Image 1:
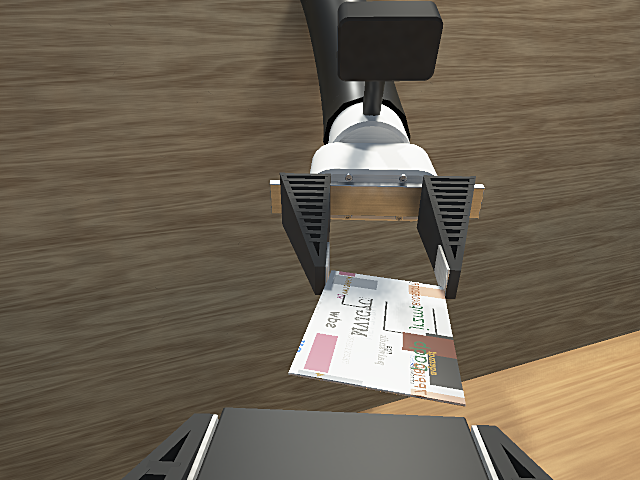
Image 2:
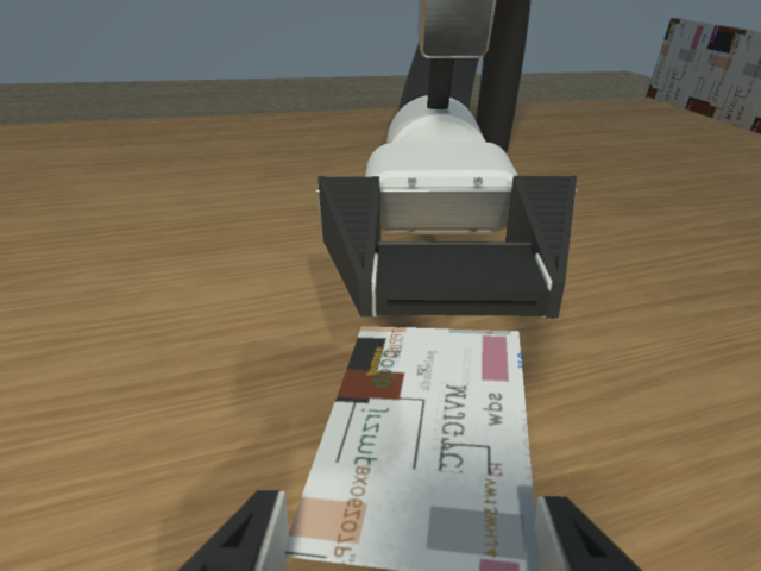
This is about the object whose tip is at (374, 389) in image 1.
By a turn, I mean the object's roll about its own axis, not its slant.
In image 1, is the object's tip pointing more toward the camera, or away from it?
Toward
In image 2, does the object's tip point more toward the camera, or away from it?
Away
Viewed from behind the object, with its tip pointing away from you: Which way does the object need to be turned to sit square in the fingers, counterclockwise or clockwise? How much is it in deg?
Clockwise, 3.9 deg
